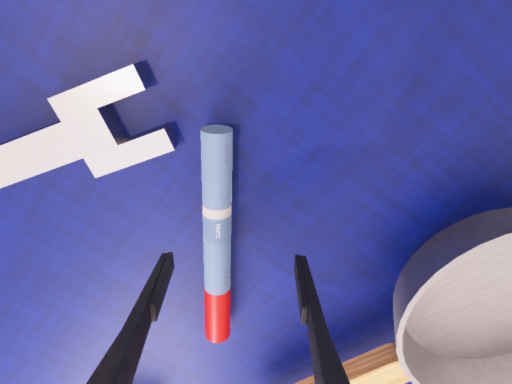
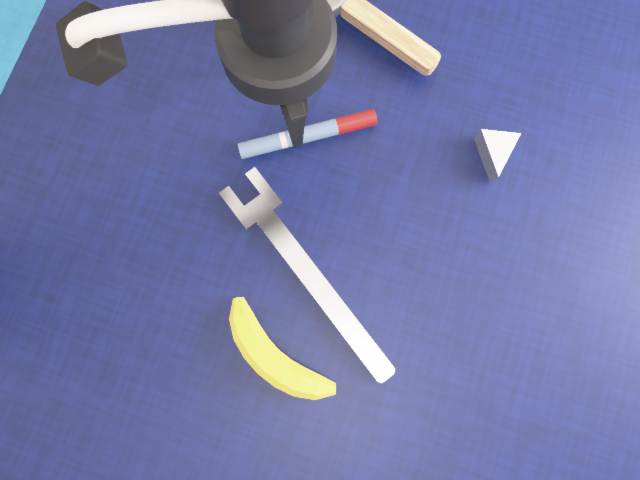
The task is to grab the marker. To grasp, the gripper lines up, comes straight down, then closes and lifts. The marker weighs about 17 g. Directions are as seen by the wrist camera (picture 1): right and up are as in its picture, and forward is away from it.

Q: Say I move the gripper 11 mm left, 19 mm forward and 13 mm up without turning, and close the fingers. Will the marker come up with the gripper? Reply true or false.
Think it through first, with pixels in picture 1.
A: Open fingertips: (161, 229) and (269, 231)
Their height above the table: 18 mm
Way in: clear.
Between the pads: nothing. They close 2 mm short of it.
Answer: false

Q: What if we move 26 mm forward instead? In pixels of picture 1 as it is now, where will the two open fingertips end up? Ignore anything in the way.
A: (184, 250) and (289, 252)

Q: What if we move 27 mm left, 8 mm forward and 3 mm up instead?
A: (125, 251) and (240, 253)

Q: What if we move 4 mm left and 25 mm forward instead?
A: (176, 251) and (281, 252)
